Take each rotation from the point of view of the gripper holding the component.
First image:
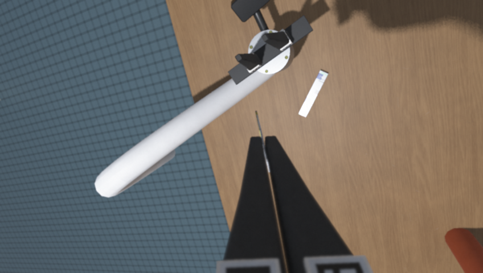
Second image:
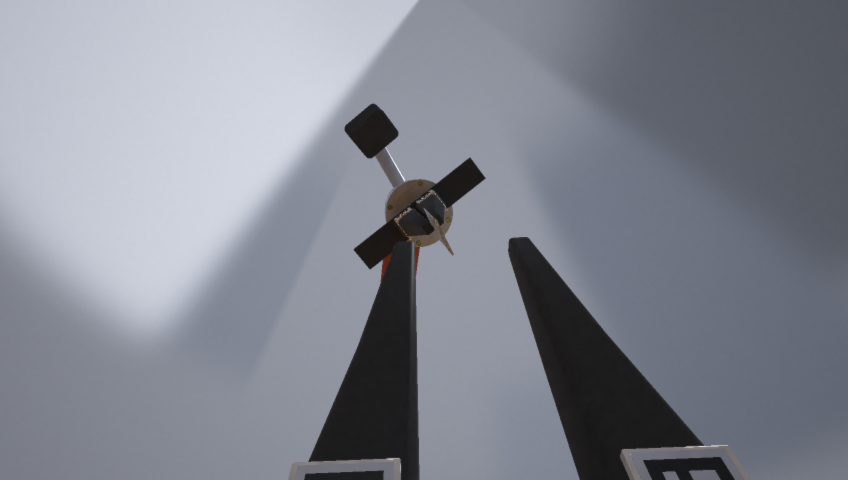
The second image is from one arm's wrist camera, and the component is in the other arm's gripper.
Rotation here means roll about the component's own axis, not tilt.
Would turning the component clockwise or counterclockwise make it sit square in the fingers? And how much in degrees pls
11 degrees clockwise
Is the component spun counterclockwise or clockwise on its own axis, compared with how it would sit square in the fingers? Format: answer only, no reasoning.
counterclockwise
